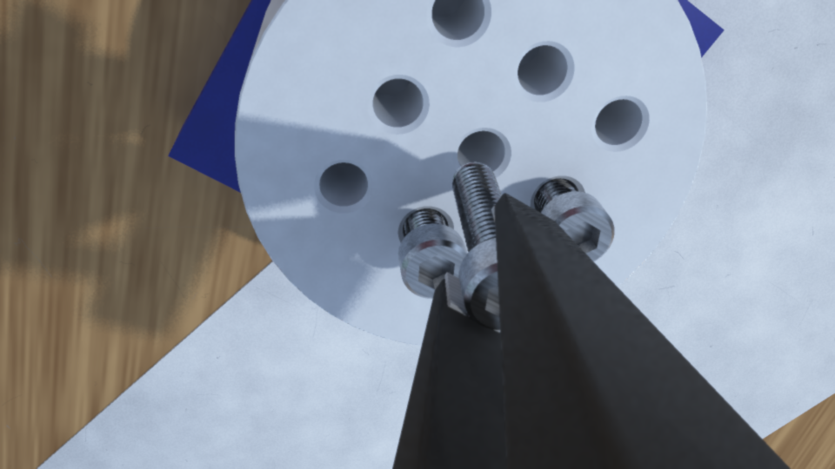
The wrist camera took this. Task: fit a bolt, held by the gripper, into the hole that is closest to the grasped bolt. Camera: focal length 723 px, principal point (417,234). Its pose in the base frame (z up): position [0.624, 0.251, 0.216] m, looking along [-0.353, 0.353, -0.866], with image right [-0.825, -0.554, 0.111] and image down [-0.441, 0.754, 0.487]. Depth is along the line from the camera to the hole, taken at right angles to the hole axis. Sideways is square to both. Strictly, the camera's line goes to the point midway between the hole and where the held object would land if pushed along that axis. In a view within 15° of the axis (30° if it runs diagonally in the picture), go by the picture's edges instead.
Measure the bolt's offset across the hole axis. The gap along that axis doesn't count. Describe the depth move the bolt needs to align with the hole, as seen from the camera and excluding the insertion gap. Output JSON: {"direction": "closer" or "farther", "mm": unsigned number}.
{"direction": "closer", "mm": 1}

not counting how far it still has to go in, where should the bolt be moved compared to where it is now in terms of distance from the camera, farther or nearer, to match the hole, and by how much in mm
nearer, 1 mm

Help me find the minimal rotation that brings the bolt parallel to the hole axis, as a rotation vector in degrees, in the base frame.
[4, 1, 0]

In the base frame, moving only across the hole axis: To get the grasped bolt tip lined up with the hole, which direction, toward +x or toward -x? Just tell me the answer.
-x

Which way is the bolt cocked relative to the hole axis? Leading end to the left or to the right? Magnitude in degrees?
3° right

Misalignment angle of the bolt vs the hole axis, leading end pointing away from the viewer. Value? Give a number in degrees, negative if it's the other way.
-3

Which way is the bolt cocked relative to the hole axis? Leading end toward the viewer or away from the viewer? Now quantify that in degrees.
3° toward

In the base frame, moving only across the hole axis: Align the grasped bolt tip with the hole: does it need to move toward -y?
yes

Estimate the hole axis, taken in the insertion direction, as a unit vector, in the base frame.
[0.00, 0.00, -1.00]

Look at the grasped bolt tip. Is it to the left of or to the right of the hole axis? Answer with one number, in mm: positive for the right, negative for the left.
-5

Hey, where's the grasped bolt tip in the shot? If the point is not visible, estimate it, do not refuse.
(473,180)

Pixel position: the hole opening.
(482,155)

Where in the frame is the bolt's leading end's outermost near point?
(465,163)

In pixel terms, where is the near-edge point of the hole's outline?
(473,135)

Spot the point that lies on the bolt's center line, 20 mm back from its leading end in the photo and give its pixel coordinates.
(485,220)

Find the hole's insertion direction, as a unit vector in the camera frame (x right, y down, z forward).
[-0.11, -0.49, 0.87]

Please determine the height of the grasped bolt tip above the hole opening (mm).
9

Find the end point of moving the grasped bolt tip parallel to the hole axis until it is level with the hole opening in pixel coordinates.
(467,167)
